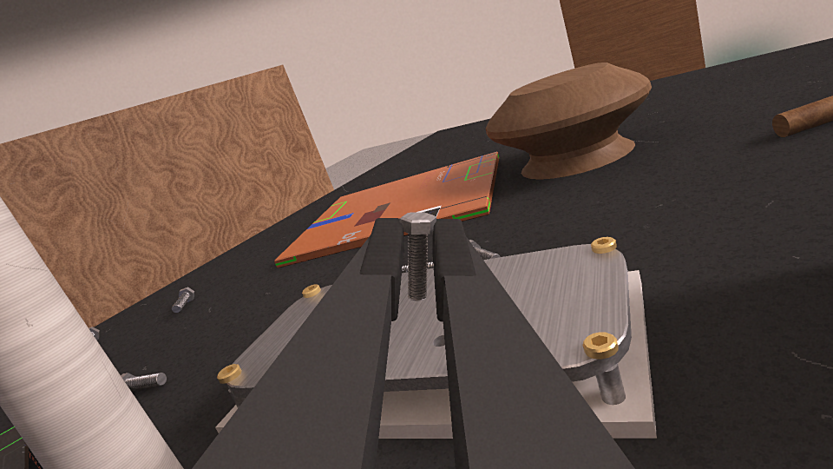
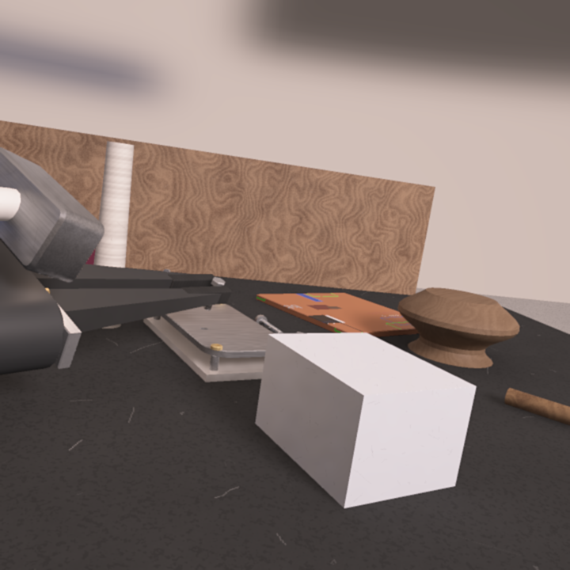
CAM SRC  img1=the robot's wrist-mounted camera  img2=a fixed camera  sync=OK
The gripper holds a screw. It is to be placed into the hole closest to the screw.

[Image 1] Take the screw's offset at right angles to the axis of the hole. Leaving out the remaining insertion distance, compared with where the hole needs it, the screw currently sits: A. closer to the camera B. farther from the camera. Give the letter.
B
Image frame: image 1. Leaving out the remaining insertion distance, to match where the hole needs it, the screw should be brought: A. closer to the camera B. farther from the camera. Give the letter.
A
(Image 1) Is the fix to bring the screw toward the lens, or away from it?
Toward the lens, 3 mm.
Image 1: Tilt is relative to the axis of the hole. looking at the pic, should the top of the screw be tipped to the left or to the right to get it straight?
left
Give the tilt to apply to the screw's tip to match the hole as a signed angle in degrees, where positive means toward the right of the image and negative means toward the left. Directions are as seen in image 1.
+20°
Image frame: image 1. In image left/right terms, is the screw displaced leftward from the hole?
Yes
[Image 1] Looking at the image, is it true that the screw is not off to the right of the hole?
Yes
